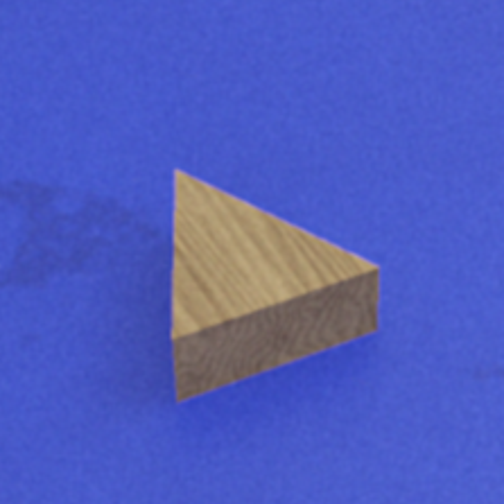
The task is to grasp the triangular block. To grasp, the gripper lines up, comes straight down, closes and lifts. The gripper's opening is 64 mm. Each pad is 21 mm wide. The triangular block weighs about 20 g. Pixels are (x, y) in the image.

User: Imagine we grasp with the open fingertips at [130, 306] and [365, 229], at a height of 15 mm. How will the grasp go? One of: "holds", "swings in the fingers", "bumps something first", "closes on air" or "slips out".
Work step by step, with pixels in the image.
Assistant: Way in: clear.
The fingers overlap it by 5 mm from their tips.
Width at the pads: 44 mm
Once gripped, the pads press on it about 25° from head-on.
Weight: about 20 g
Center of mass: [243, 287], 0 mm horizontally from the middle of where it's gripped
The pads can hold that.
Answer: holds
